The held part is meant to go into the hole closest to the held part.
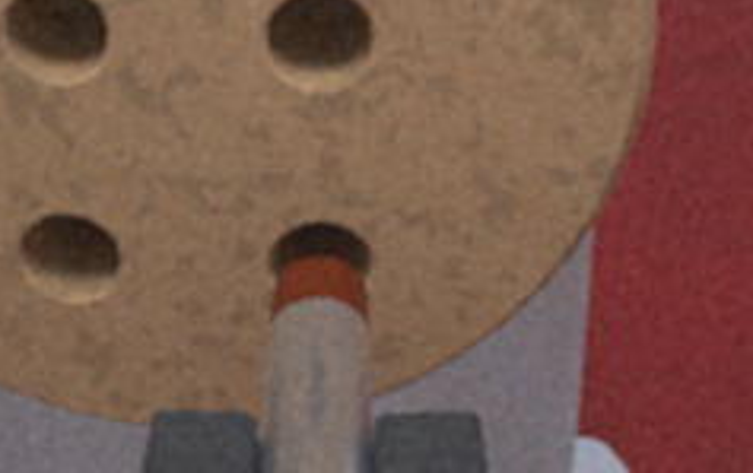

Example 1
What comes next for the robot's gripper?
It's lined up and straight, so push it straight in.
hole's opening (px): (320, 266)
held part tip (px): (320, 294)
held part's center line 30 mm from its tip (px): (316, 456)
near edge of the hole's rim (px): (321, 224)
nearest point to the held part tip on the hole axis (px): (320, 295)
